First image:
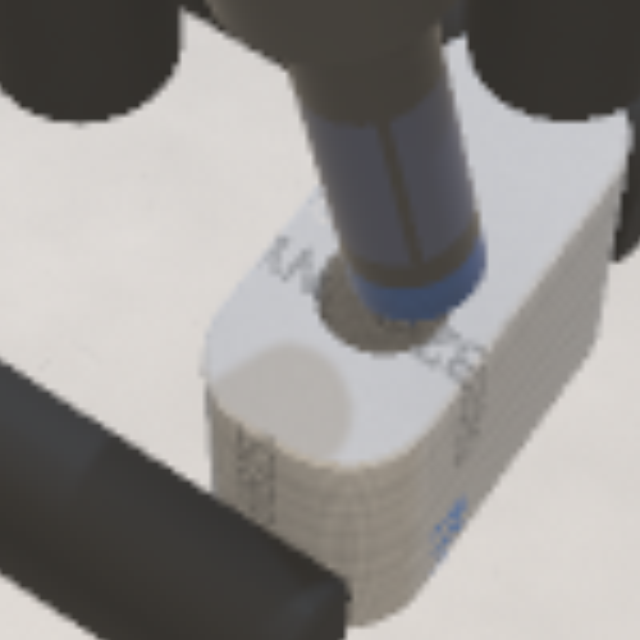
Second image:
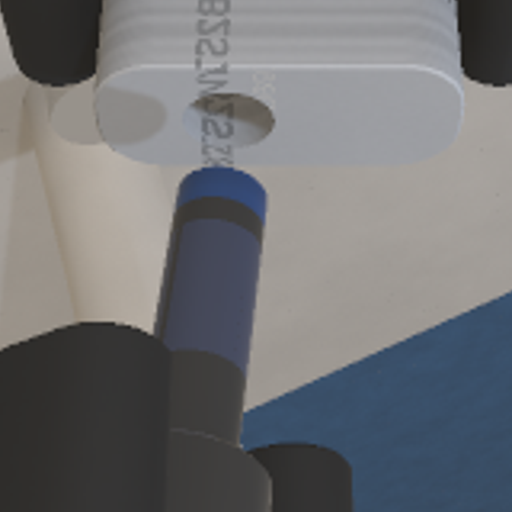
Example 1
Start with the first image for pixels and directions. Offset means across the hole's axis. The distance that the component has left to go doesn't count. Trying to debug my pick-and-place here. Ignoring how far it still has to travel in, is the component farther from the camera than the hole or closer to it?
Closer
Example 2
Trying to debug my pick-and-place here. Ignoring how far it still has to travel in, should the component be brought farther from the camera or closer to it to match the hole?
Farther
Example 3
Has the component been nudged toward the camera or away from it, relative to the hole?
Toward it
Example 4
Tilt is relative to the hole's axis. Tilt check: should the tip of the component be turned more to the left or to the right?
left
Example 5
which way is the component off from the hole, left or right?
right
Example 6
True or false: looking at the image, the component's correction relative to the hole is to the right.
False
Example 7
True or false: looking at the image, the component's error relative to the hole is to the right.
True
